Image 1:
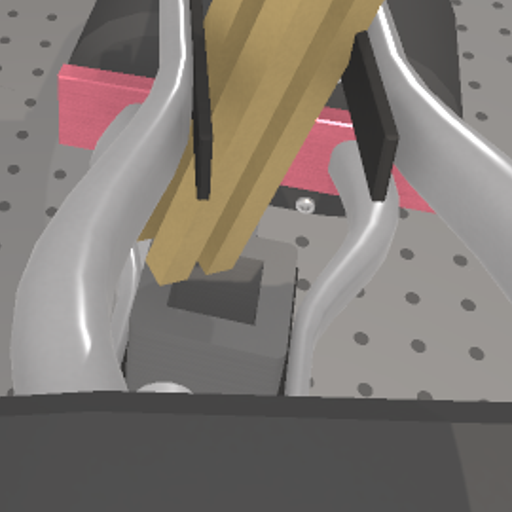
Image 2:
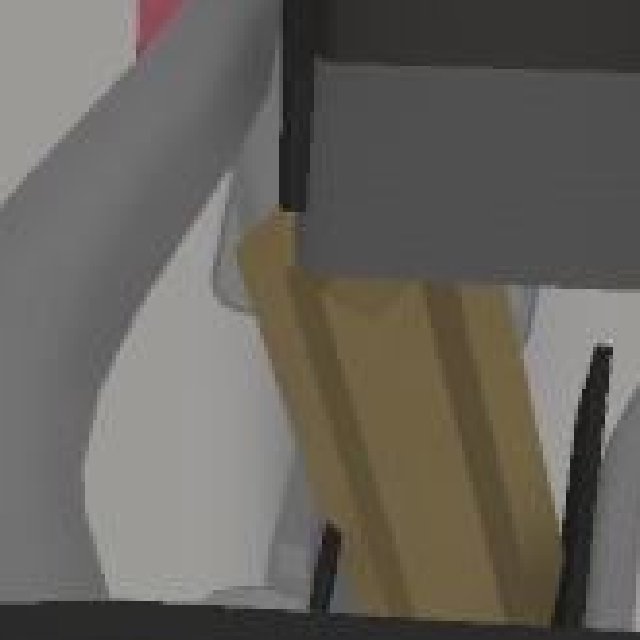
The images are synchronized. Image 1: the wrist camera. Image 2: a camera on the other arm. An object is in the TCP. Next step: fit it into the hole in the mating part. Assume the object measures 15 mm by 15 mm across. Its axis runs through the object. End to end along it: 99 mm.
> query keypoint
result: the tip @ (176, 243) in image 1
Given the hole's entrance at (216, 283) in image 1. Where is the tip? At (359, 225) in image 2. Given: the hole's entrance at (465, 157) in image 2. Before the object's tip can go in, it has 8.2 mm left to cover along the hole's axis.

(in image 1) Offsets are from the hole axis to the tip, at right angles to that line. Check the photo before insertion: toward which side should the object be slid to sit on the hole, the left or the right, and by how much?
The right, 8 mm
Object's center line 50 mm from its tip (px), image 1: (283, 24)
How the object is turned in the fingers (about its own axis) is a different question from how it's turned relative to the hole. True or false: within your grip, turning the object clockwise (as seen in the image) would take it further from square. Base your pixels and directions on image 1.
False
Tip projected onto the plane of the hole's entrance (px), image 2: (364, 152)
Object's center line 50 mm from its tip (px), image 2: (456, 584)
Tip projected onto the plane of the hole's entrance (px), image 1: (173, 274)
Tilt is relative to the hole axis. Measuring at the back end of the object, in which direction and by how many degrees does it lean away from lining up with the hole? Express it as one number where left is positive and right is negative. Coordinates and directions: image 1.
-14°
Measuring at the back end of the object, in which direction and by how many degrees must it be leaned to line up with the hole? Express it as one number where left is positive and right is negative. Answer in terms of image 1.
+14°
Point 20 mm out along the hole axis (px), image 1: (228, 202)
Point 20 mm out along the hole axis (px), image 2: (444, 328)
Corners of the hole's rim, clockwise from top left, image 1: (181, 244), (264, 261), (254, 325), (166, 306)
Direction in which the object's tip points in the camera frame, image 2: [-0.27, -0.79, -0.54]
